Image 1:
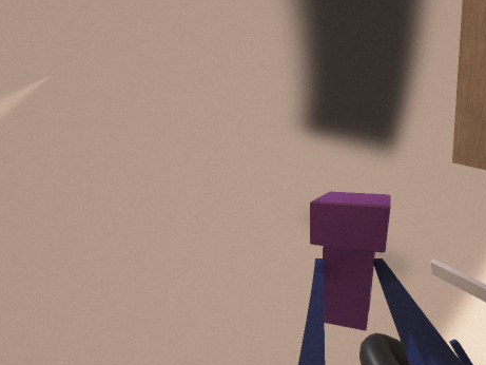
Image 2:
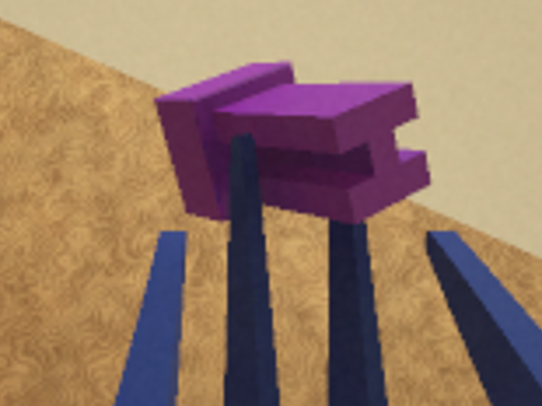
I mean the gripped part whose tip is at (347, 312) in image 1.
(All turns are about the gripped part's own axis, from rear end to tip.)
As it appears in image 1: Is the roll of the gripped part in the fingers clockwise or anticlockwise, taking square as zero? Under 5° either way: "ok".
Clockwise
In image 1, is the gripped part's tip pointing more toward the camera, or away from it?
Away
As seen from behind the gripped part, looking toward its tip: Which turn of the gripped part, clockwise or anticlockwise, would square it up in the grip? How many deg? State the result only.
Anticlockwise, 16°
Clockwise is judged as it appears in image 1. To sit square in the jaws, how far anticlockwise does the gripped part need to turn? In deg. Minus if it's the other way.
16
